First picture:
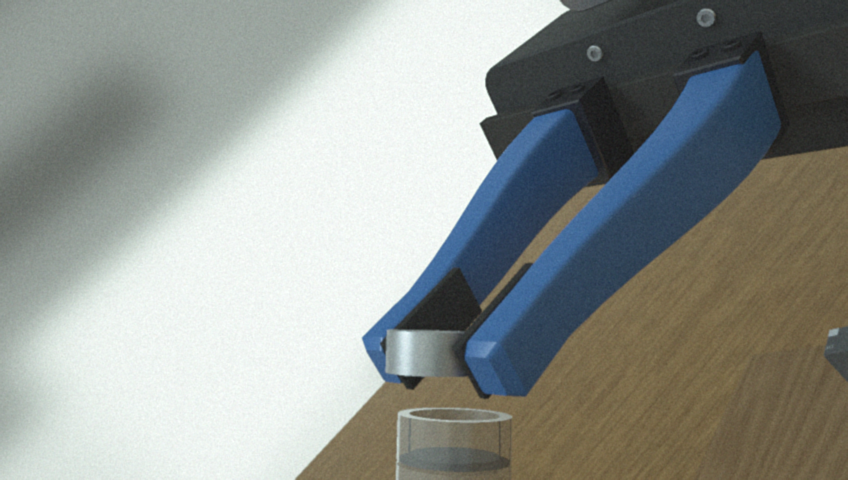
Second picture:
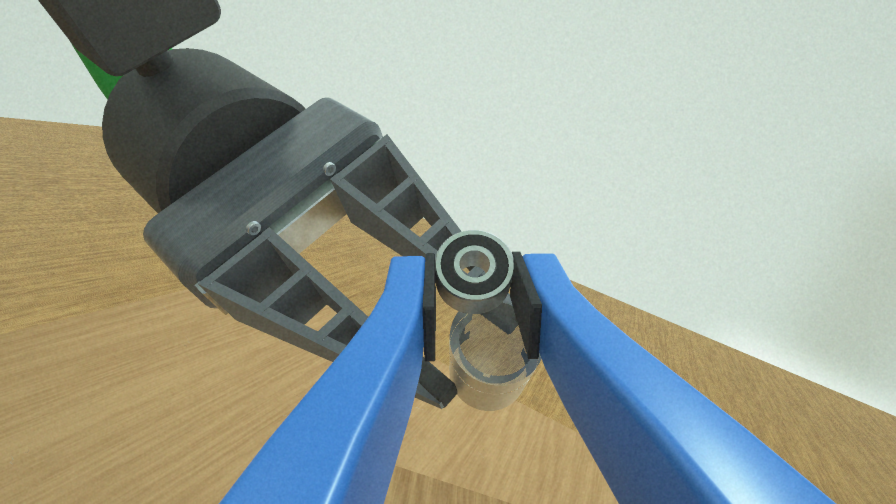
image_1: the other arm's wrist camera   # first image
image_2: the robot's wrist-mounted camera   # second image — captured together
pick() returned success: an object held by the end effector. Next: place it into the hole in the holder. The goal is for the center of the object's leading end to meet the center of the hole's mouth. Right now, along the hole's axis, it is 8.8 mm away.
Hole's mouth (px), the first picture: (454, 414)
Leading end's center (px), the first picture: (433, 373)
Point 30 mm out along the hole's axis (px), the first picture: (457, 266)
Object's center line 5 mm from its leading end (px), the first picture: (433, 346)
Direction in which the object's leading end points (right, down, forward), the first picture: [-0.03, 0.99, -0.13]
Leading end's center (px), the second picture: (473, 278)
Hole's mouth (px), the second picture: (497, 337)
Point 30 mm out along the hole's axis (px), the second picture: (511, 286)
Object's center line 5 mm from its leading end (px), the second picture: (474, 269)
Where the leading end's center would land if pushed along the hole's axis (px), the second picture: (471, 293)
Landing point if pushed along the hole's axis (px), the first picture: (432, 421)
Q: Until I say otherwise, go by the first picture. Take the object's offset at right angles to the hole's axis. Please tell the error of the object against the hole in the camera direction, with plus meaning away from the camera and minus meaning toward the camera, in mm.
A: -12 mm
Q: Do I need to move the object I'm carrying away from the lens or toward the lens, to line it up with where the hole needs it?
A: I need to move it away from the lens.
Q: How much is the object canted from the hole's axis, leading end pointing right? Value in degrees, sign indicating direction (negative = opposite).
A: 0
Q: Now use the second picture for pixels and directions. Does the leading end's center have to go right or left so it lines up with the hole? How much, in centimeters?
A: Right, 0.8 cm
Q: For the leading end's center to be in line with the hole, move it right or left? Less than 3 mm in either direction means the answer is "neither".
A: Right
